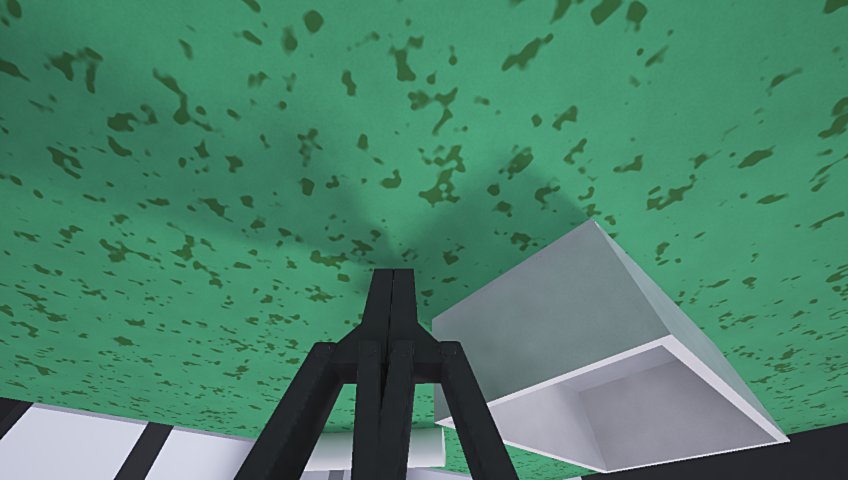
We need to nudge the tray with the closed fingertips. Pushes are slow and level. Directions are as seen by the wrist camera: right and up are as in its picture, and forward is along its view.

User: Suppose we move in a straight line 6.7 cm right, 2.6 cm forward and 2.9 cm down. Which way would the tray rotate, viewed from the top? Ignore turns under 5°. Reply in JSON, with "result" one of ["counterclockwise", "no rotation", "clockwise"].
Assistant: {"result": "no rotation"}
